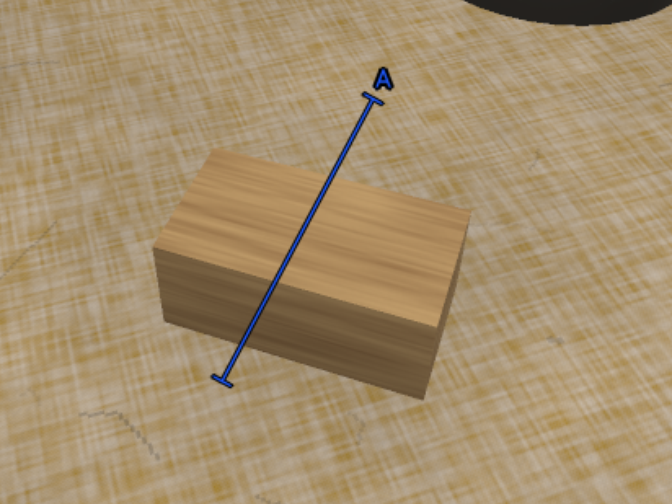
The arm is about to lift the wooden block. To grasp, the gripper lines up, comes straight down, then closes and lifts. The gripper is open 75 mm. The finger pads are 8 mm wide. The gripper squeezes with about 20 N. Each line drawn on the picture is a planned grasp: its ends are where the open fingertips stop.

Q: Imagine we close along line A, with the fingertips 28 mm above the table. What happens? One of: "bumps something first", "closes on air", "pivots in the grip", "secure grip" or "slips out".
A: closes on air
